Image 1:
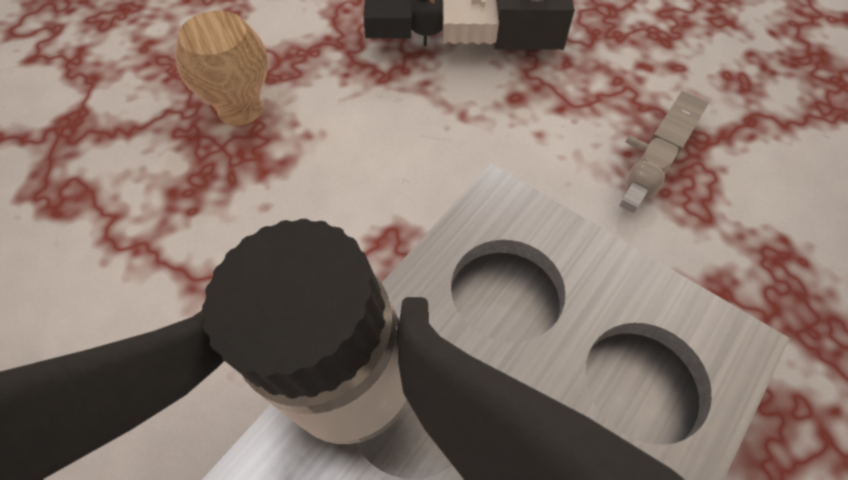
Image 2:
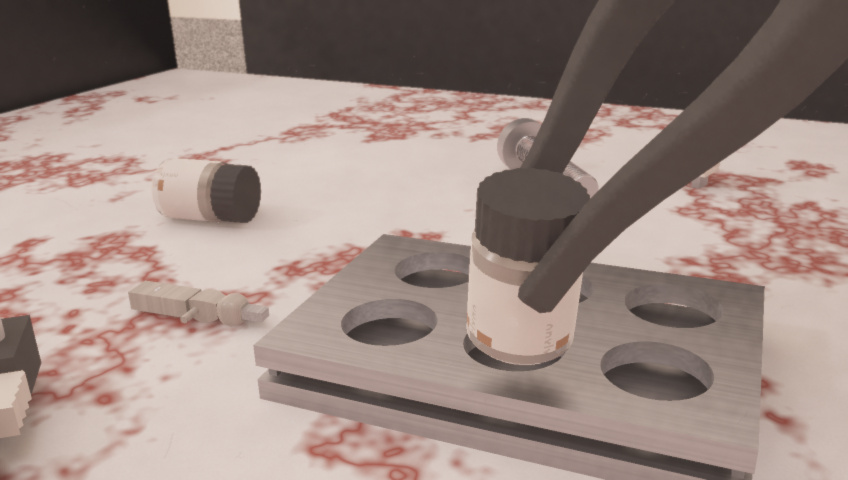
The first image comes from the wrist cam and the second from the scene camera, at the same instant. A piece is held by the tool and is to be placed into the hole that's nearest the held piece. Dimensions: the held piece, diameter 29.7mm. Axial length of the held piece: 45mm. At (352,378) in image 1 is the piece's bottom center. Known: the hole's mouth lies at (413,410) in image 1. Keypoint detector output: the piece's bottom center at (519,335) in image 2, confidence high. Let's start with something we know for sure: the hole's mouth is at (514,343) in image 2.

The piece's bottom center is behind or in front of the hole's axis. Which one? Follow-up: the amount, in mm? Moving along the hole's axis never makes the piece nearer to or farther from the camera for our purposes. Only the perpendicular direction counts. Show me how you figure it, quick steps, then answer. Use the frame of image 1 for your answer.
Image 1: bottom at (352,378), hole at (413,410)
Image 2: bottom at (519,335), hole at (514,343)
Let g be the gap along the axis, d the offset away from image 1's camera, and s the offset to the right in image 1
s ≈ -12.7 mm
In image 1 it looks 7.2 mm out along the axis: 0.26 g + 0.95 d + 0.16 s = 7.2
In image 2 it looks 2.4 mm out along the axis: 0.86 g - 0.27 d + 0.42 s = 2.4
Solving: g = 11.1 mm, d = 6.7 mm
So: 6.7 mm behind

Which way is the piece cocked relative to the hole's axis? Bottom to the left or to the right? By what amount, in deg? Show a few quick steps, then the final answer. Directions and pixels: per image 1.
Bottom at (352,378)
30 mm back along its center line: (313,327)
If it were straight, that would be at (337,326)
The difference has a component of 24.1 px to the left
At about 5.52 px/mm, that's 24.1 / 5.52 = 4.4 mm
Its upper end leans asin(4.4 / 30) = 8° that way, so its bottom points to the right
So: 8° right

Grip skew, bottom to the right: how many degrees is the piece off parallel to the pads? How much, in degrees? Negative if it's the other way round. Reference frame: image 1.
9

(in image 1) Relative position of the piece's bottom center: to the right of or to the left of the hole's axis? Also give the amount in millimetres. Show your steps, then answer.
Bottom at (352,378), hole at (413,410)
Gap along the axis ≈ 11.2 mm
Pushed straight in, it lands at (357,393)
Its miss has a component of 52.7 px to the left
Scale that way ≈ 4.14 px/mm
Offset = 52.7 / 4.14 = 12.7 mm
So: 12.7 mm left
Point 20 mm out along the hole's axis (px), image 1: (412,384)
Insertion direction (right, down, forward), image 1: [-0.02, 0.52, 0.86]
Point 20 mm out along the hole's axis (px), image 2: (515,284)
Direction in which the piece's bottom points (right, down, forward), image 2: [-0.02, 0.86, 0.52]
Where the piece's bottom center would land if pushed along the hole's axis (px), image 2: (518,369)

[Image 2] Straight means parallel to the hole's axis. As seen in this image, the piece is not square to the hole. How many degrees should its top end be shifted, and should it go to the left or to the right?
3 degrees, to the left

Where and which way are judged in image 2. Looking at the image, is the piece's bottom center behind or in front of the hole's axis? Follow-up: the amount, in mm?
14.3 mm in front

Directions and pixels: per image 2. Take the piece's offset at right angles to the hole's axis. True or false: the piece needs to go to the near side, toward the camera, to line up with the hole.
False
